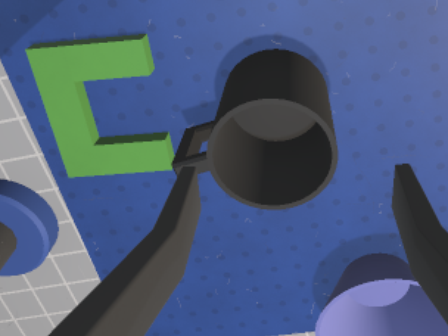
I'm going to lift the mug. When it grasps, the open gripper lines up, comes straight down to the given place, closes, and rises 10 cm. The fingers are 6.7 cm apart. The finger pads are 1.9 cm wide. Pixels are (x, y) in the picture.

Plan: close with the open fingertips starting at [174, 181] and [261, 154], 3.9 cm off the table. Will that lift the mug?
Yes
